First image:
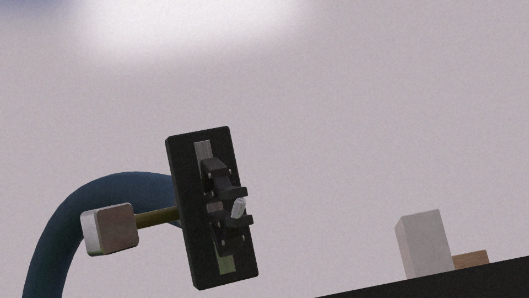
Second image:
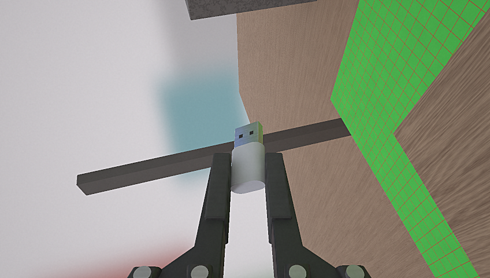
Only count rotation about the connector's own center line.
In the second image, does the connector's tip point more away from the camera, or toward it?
Away

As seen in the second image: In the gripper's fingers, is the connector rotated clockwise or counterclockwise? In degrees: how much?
29 degrees counterclockwise
